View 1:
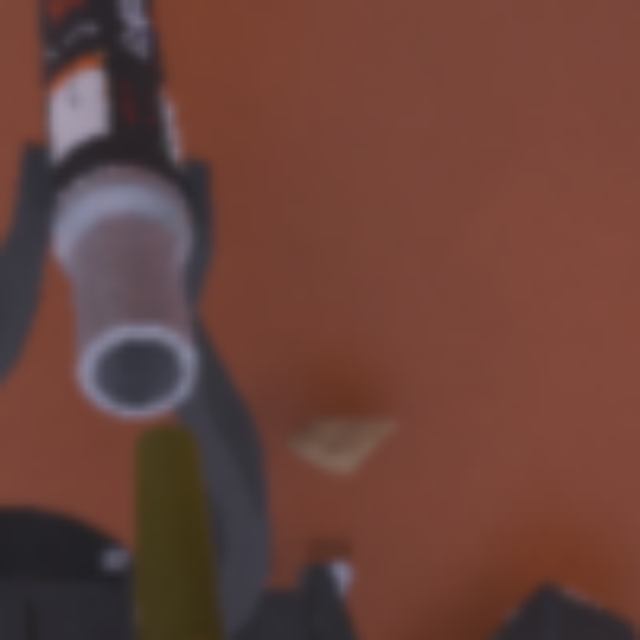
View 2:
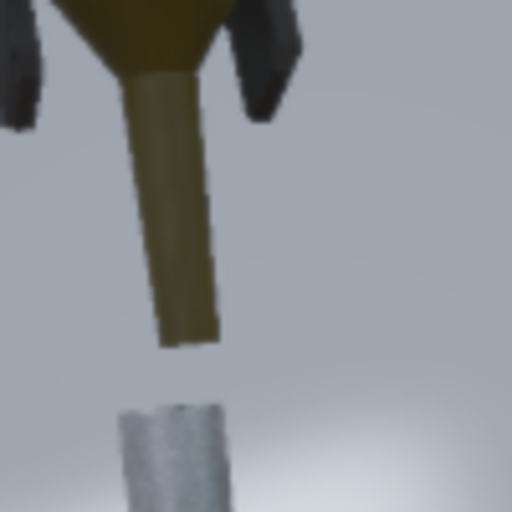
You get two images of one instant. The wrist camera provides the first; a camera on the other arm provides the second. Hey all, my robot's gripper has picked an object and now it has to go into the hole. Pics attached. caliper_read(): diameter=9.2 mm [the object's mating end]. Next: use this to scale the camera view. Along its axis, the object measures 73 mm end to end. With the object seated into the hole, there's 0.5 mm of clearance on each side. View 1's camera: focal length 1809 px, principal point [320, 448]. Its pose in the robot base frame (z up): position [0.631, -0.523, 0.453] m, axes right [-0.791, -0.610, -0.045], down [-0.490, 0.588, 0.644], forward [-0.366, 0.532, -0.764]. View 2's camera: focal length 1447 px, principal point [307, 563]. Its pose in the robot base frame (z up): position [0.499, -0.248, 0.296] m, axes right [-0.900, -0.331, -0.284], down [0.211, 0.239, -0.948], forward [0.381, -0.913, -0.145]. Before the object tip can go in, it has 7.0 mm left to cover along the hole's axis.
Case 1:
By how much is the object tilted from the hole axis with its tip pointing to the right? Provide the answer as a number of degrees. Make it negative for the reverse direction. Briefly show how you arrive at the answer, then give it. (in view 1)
Tip at [166, 447]
20 mm back along its center line: [176, 584]
If it were straight, that would be at [182, 573]
The difference has a component of 6.9 px to the left
At about 9.7 px/mm, that's 6.9 / 9.7 = 0.7 mm
Its back end leans asin(0.7 / 20) = 2° that way, so its tip points to the right
So: +2
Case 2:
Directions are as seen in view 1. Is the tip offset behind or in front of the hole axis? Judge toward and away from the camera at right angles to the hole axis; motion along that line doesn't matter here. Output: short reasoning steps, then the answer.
View 1: tip at [166, 447], hole at [139, 373]
View 2: tip at [190, 344], hole at [170, 406]
Let g be the gap along the axis, d the offset away from view 1's camera, and s the offset to the right in view 1
s ≈ 2.0 mm
In view 1 it looks 8.4 mm out along the axis: 0.62 g + 0.78 d - 0.01 s = 8.4
In view 2 it looks 7.0 mm out along the axis: 1.0 g + 0.01 d = 7.0
Solving: g = 6.9 mm, d = 5.3 mm
So: behind
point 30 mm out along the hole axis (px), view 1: [160, 560]
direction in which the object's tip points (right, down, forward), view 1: [-0.11, -0.71, 0.69]
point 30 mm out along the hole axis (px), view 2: [143, 155]
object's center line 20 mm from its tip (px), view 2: [169, 170]
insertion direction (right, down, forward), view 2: [0.10, 0.99, 0.11]
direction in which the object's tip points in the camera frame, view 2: [0.11, 0.98, 0.19]
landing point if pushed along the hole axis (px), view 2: [196, 403]
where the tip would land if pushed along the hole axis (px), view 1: [160, 407]
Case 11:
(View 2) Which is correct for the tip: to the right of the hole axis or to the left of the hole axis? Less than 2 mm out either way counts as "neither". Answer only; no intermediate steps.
right
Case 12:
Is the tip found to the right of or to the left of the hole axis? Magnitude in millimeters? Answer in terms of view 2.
3.2 mm right
